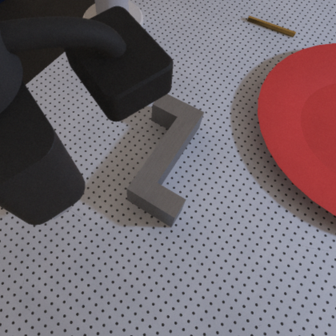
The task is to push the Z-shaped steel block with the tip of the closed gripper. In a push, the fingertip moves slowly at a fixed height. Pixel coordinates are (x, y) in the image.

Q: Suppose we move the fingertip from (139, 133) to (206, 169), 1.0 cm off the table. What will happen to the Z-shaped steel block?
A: It slides, and turns clockwise by about 30° (seen from above).
